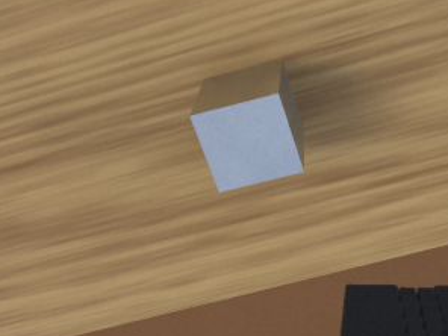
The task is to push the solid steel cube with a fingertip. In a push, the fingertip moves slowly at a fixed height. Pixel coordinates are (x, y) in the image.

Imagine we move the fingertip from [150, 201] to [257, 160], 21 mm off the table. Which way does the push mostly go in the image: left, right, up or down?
right

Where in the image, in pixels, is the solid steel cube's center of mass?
[251, 123]

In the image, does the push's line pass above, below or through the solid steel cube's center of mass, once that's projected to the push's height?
Below it

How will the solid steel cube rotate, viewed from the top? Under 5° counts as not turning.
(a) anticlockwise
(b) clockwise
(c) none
a
